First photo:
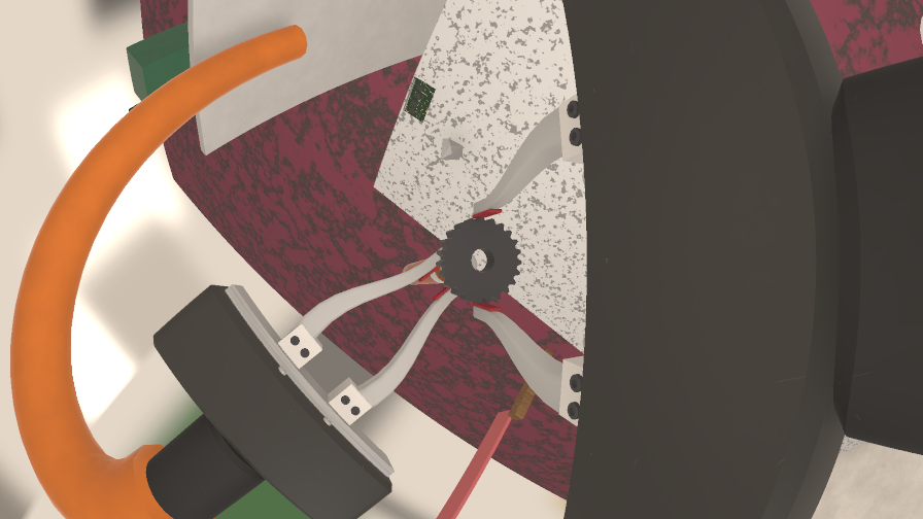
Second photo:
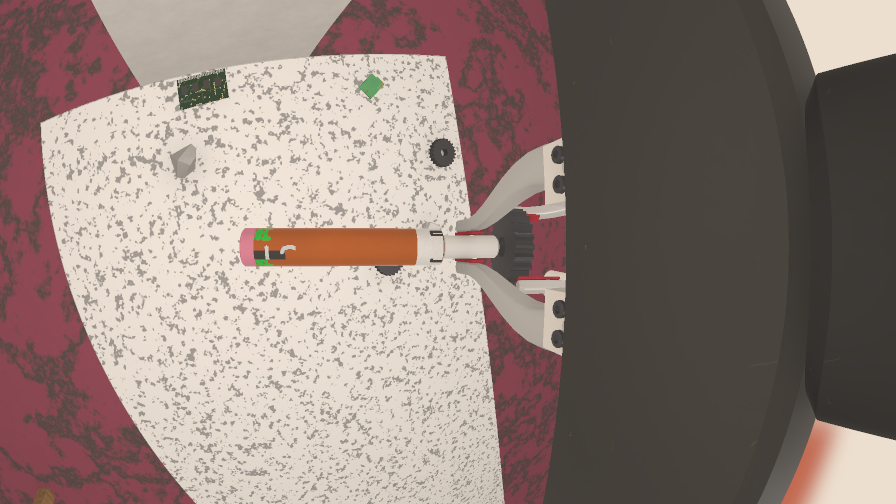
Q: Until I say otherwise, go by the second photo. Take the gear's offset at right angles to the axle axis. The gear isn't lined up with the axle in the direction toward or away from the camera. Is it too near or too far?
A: Too far
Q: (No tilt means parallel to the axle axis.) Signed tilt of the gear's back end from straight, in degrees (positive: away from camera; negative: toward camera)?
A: -6°
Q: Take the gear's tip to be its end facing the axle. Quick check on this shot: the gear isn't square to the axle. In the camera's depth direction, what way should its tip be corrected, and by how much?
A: Toward the camera, 6°
